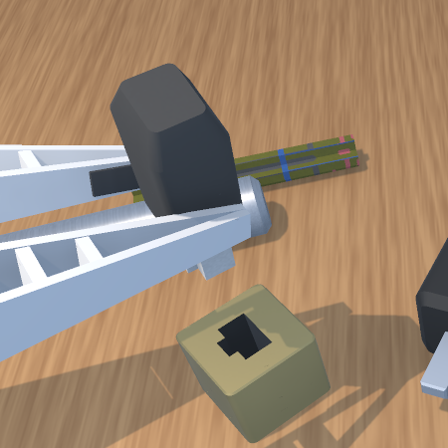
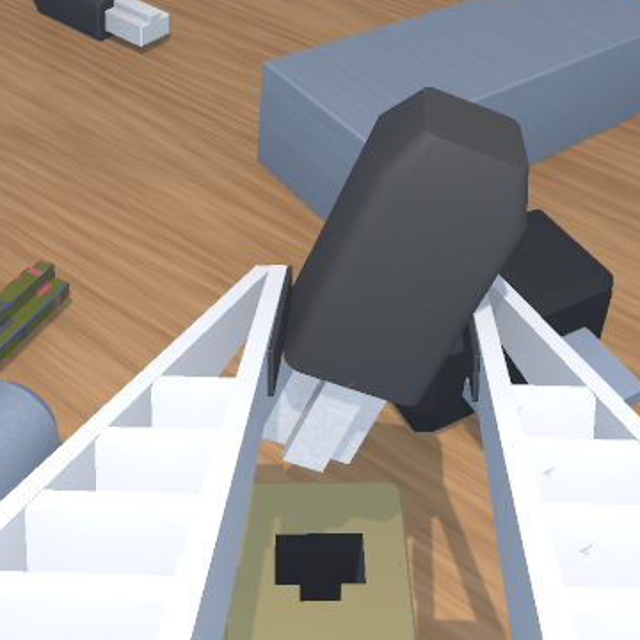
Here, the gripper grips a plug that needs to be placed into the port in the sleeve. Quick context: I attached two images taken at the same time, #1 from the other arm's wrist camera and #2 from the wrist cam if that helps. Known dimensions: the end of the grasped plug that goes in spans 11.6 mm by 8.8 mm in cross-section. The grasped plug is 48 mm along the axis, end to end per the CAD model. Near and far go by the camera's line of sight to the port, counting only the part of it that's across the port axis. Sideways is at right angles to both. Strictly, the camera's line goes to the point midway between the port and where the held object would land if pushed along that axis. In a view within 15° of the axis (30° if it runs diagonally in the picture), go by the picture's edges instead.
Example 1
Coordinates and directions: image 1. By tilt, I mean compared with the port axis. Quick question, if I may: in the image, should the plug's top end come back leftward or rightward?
It should come back 4° leftward.
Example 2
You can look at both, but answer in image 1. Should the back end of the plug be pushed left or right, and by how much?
Left, 4°
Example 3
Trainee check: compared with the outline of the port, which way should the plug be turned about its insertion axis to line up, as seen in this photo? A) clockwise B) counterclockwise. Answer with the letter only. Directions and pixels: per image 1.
B
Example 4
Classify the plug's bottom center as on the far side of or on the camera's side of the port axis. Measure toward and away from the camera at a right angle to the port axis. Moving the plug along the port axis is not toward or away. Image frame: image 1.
Far side
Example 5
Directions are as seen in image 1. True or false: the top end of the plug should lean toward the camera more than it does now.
False
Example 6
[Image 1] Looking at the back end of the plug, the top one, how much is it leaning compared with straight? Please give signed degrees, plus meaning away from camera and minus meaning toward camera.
-17°
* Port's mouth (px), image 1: [244, 335]
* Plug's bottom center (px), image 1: [207, 252]
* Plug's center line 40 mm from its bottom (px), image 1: [172, 130]
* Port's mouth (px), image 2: [319, 558]
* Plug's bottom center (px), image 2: [305, 428]
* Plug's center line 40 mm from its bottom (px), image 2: [441, 184]
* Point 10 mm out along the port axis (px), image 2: [325, 508]
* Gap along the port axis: 24 mm
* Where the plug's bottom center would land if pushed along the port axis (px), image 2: [293, 555]
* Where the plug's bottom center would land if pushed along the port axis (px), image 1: [238, 326]
